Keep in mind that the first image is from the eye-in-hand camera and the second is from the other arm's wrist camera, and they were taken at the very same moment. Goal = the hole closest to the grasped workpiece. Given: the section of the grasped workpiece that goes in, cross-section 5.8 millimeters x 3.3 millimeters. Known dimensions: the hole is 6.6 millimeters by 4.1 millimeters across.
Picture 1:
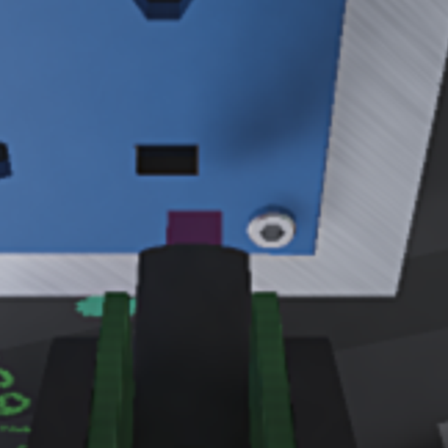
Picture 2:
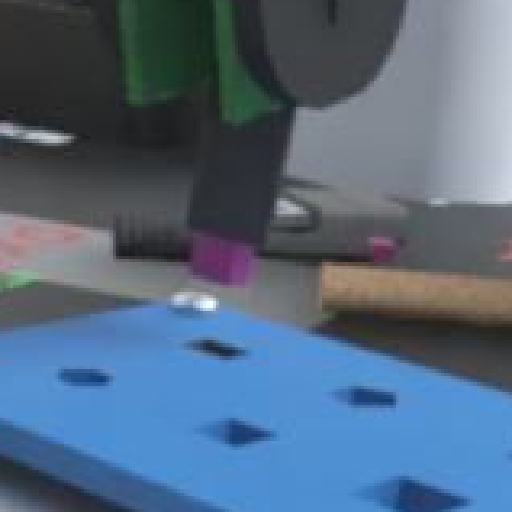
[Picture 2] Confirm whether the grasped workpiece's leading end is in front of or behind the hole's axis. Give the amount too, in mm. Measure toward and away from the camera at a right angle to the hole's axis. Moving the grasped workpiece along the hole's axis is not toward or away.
Behind, 4.1 mm
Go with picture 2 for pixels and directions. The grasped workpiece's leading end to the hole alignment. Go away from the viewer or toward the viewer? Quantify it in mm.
Toward, 4.1 mm
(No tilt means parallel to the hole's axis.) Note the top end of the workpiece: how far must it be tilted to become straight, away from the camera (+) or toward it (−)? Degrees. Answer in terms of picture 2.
-5°
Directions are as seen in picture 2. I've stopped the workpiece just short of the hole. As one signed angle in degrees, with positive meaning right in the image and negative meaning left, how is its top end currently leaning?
5°
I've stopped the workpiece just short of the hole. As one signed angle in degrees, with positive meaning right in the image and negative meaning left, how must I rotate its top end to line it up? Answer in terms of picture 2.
-5°
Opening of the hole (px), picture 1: (167, 160)
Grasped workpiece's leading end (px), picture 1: (194, 219)
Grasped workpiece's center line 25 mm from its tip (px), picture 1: (191, 427)
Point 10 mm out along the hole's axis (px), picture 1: (165, 224)
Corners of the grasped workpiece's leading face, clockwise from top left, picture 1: (167, 209), (222, 209), (221, 229), (167, 229)
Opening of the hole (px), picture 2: (215, 348)
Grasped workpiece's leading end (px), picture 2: (217, 281)
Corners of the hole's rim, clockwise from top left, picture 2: (180, 344), (206, 338), (251, 353), (226, 359)
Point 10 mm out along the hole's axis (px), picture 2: (224, 256)
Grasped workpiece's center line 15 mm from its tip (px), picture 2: (244, 141)
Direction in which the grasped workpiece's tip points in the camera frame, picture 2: [-0.17, 0.95, 0.25]
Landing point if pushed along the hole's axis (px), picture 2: (212, 338)
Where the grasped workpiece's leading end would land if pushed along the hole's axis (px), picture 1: (194, 180)
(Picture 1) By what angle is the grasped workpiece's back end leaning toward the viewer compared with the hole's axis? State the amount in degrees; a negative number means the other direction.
-8
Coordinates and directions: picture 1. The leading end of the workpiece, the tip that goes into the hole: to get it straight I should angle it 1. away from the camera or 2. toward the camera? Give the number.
1
